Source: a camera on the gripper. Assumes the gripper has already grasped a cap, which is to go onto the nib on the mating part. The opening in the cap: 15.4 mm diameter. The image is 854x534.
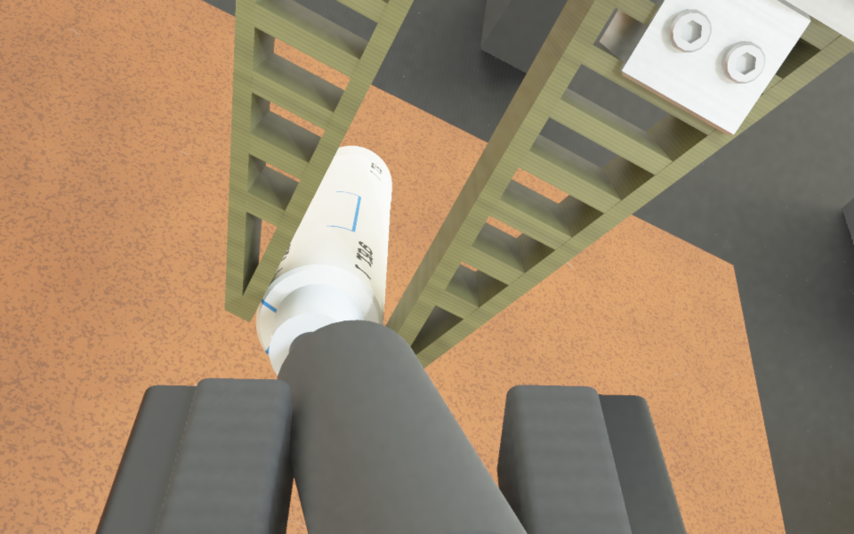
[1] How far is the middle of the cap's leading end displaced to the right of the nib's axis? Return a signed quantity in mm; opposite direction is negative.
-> 5.5

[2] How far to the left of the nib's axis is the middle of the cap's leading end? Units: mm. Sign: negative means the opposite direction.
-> -5.5

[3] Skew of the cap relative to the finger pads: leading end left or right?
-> left

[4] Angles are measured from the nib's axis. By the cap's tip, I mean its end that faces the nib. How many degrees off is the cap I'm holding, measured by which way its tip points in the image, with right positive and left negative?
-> -14°

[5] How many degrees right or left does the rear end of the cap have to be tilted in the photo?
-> 14° left.

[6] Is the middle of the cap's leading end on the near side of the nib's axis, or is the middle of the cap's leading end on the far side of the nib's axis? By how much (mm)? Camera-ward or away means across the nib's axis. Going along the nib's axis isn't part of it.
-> 4.7 mm to the near side

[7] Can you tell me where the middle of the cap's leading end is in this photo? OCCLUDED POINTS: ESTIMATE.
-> (348, 387)

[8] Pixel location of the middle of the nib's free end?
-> (308, 374)

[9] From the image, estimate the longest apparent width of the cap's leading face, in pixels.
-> 148

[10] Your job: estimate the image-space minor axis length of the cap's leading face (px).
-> 129

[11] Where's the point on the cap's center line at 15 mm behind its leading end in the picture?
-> (374, 447)

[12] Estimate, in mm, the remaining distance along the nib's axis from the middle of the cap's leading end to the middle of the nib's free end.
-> 11.0 mm

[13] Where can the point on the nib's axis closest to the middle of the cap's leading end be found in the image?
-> (299, 413)

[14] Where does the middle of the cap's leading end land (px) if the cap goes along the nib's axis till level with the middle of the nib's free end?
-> (353, 350)

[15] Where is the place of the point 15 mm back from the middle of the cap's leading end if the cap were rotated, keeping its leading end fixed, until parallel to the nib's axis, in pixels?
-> (340, 449)

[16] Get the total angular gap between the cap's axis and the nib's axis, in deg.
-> 14
